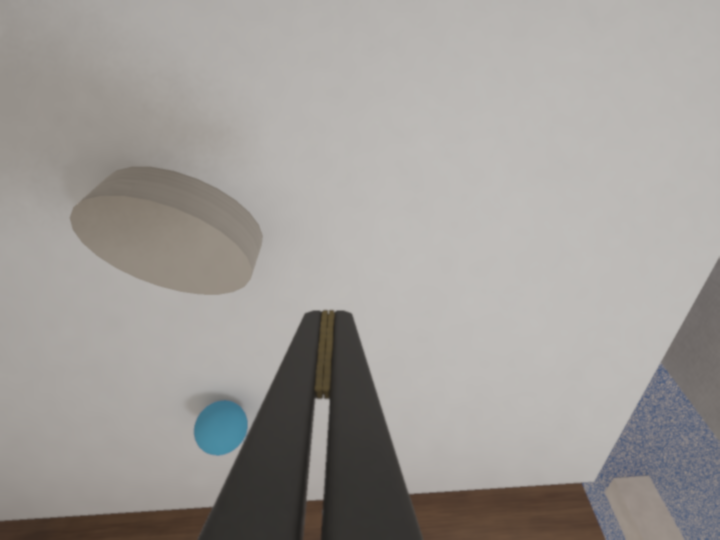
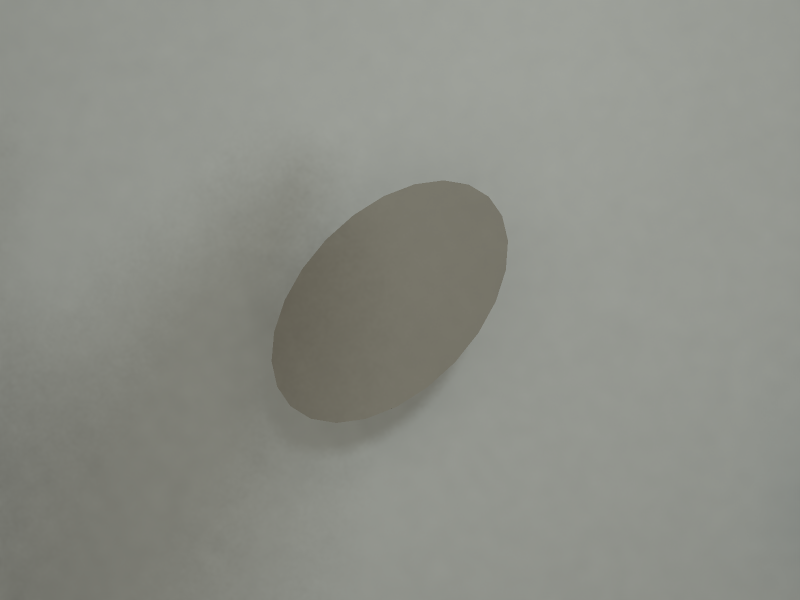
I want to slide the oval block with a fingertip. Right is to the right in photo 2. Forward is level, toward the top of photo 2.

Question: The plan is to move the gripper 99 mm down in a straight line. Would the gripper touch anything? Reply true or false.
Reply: false
